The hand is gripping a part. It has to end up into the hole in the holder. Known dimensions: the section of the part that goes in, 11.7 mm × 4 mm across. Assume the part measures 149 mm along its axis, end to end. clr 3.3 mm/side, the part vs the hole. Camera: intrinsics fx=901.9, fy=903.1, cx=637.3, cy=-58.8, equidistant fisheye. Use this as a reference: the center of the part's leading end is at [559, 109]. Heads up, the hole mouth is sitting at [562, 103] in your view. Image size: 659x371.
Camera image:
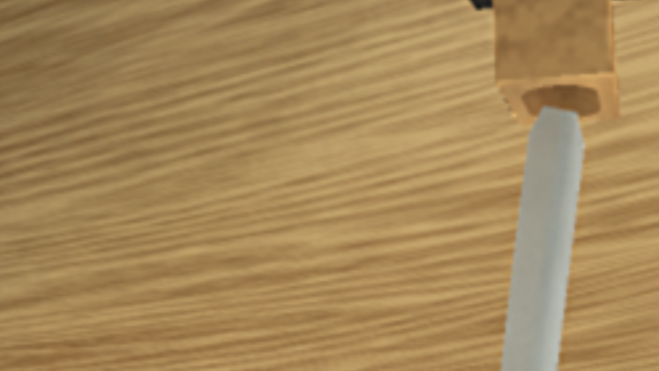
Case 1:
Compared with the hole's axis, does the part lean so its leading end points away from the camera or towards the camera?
towards
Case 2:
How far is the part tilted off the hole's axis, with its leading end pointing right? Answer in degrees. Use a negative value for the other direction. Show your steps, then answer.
Leading end at [559, 109]
30 mm back along its center line: [532, 330]
If it were straight, that would be at [574, 341]
The difference has a component of 42.4 px left
At about 7.87 px/mm, that's 42.4 / 7.87 = 5.4 mm
Its tail end leans asin(5.4 / 30) = 10° that way, so its leading end points right
So: 10
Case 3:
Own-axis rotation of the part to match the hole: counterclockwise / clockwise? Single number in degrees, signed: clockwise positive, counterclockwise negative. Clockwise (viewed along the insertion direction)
-32
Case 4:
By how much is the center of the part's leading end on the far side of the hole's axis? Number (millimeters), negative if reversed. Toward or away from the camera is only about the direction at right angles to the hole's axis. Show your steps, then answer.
Leading end at [559, 109], hole at [562, 103]
Gap along the axis ≈ 3.3 mm
Pushed straight in, it lands at [558, 85]
Its miss has a component of 18.4 px towards the camera
Scale that way ≈ 2.01 px/mm
Offset = 18.4 / 2.01 = 9.2 mm
So: -9.2
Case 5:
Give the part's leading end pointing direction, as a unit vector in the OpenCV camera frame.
[0.12, -0.98, 0.15]
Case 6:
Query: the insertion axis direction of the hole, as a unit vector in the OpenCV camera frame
[-0.08, -0.90, 0.43]
